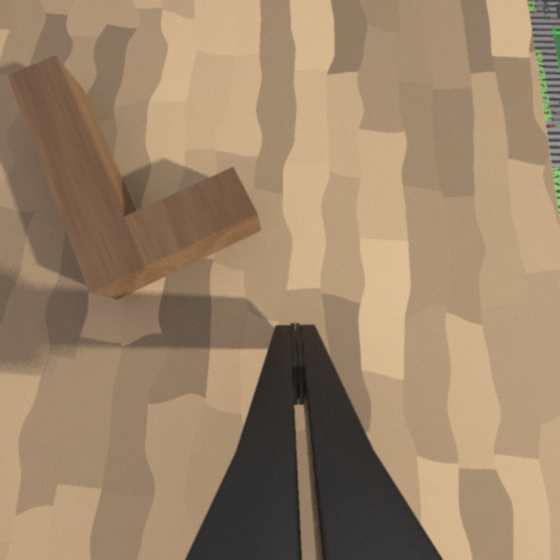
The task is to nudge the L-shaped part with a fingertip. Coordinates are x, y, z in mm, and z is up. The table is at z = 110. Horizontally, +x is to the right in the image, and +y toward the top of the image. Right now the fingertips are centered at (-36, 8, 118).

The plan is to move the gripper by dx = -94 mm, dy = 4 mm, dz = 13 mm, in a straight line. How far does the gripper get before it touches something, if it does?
All the way

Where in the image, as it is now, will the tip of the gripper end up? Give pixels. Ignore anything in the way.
(11, 329)
